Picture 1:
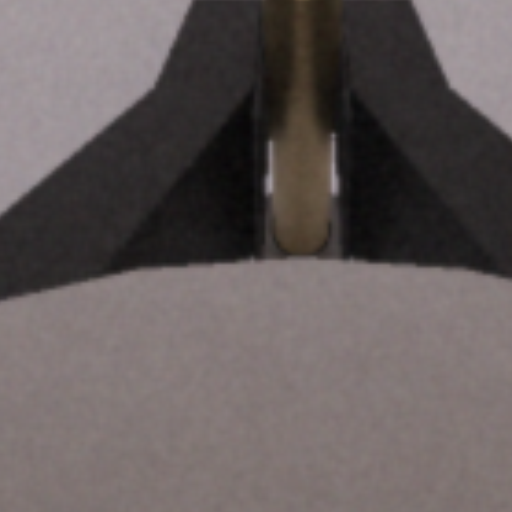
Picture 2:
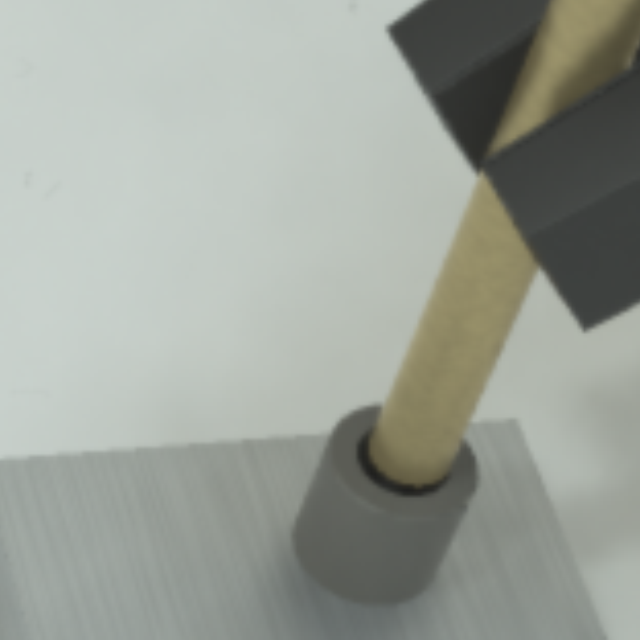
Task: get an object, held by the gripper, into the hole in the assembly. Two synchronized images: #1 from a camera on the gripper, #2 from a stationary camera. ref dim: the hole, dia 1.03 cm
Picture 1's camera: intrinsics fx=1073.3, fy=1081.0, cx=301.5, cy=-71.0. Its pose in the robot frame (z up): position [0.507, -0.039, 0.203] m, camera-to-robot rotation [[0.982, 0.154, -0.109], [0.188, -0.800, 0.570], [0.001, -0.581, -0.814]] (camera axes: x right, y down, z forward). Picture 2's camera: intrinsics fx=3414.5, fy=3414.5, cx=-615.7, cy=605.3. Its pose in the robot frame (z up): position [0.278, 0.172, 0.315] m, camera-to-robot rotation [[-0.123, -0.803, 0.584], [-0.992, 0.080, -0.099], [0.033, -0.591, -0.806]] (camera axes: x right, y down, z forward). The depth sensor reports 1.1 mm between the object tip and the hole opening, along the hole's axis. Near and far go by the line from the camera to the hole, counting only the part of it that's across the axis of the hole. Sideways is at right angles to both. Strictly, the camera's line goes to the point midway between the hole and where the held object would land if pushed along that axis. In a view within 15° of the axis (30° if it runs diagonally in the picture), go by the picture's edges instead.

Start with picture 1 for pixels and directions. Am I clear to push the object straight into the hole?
Yes. It's lined up and straight, so guide it straight in.
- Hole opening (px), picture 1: (301, 228)
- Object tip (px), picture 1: (301, 228)
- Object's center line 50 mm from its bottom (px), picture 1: (302, 86)
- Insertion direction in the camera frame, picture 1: [0.00, 0.58, 0.81]
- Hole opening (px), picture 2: (403, 459)
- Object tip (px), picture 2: (409, 453)
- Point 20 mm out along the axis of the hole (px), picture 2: (456, 339)
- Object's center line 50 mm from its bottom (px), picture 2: (548, 130)
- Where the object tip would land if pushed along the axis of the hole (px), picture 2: (407, 459)
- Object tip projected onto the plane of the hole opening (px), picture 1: (301, 230)
